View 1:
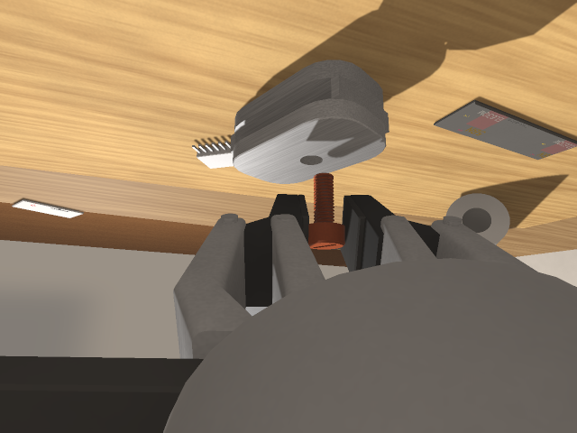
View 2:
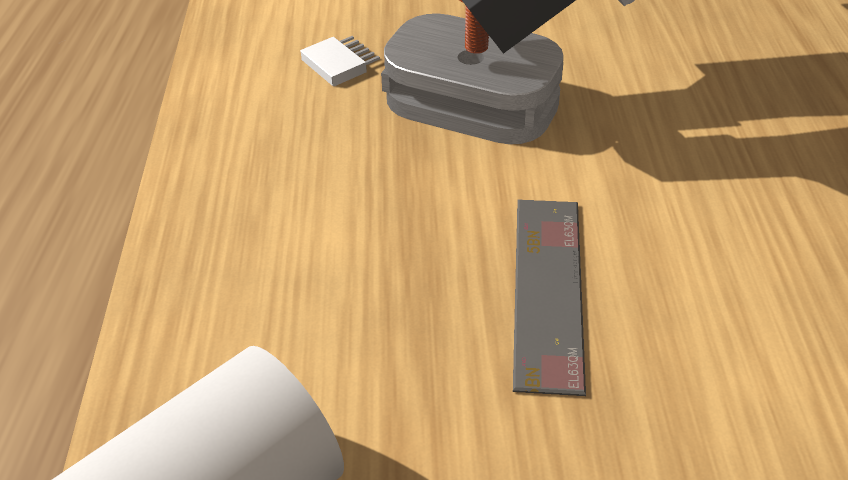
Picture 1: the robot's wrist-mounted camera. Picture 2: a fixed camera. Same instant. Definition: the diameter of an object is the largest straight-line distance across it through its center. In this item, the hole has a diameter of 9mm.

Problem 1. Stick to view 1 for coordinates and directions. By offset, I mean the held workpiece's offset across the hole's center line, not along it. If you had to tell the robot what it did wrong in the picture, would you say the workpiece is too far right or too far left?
I'd say it's too far right.
